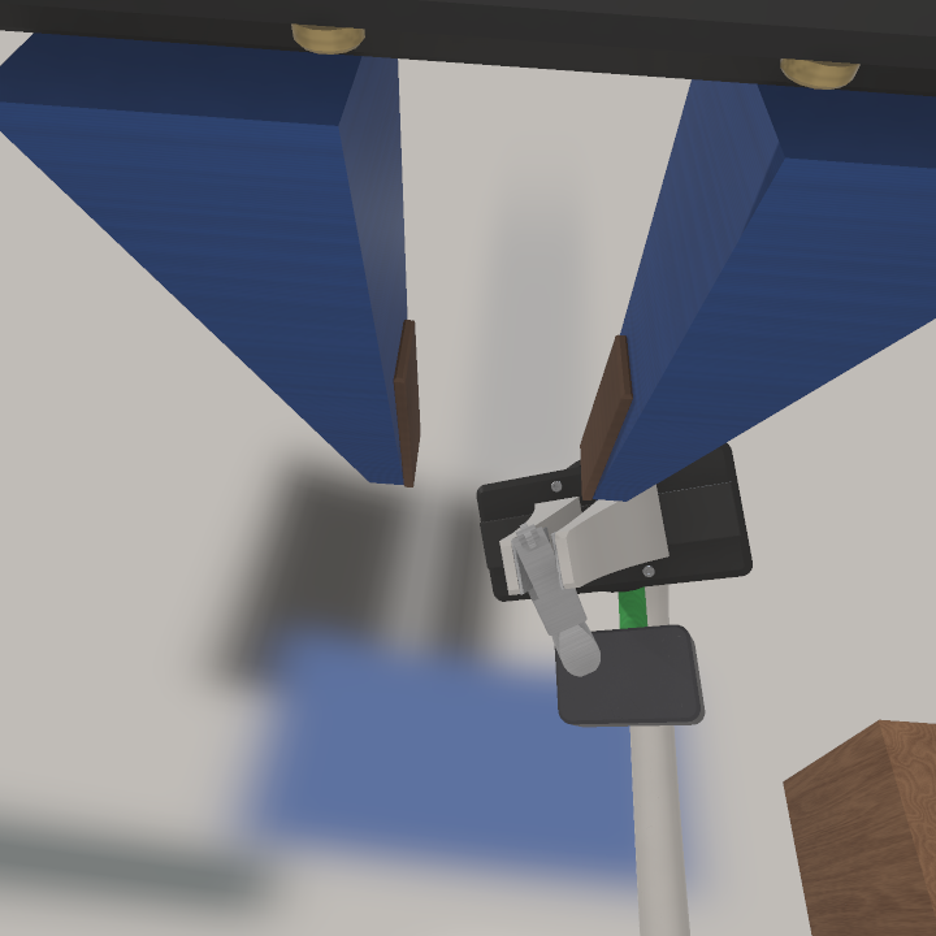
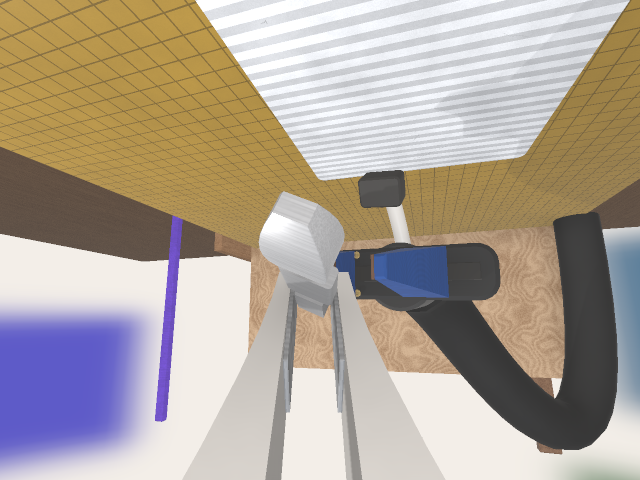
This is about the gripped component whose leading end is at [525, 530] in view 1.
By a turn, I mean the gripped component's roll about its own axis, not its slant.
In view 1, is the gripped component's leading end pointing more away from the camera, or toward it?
Toward

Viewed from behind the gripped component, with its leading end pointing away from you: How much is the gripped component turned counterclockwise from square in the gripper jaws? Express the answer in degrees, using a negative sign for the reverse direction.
-24

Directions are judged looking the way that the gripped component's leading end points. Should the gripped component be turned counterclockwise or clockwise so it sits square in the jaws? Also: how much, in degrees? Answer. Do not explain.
Counterclockwise, 24°

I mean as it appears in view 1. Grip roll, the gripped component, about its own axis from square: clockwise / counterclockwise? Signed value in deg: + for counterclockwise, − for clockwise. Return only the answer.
24

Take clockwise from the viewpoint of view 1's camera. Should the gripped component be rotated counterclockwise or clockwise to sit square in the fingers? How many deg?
Clockwise, 24°
